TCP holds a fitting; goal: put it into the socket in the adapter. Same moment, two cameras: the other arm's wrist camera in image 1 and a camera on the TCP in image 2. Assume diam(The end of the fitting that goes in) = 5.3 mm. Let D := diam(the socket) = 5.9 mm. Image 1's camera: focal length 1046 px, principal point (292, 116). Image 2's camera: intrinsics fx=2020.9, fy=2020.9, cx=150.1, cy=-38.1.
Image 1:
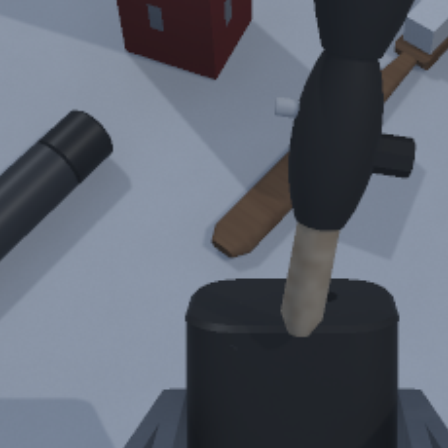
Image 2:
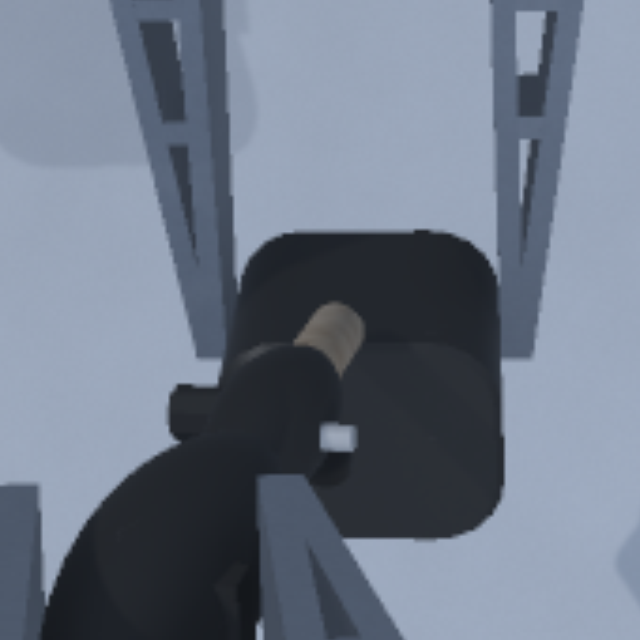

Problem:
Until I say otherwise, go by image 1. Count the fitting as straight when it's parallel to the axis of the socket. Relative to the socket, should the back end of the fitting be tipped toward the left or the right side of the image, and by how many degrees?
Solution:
Toward the left side, 10 degrees
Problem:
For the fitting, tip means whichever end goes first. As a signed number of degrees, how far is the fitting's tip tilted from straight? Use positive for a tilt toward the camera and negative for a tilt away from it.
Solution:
-8°
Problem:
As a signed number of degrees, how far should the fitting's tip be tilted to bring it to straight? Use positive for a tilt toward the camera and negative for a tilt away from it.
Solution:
+8°
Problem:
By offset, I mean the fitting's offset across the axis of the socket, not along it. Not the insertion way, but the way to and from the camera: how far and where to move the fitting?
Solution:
16 mm farther from the camera
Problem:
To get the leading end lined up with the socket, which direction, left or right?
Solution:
Right
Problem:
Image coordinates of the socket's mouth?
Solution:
(317, 296)
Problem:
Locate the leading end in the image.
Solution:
(298, 331)
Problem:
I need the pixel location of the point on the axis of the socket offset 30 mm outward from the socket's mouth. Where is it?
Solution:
(318, 84)
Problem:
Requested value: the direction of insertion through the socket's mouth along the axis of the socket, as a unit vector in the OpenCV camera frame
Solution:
[0.00, 0.99, 0.13]
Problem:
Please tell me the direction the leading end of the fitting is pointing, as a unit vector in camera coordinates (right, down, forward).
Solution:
[-0.17, 0.95, 0.27]
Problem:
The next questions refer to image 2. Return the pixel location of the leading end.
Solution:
(343, 320)
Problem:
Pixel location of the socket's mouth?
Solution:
(324, 461)
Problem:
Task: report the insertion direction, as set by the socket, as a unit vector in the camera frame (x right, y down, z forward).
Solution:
[0.15, -0.32, 0.94]
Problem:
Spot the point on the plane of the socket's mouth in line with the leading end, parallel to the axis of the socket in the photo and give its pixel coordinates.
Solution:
(343, 318)
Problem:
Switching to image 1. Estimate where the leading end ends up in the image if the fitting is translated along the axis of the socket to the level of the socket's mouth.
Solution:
(298, 335)
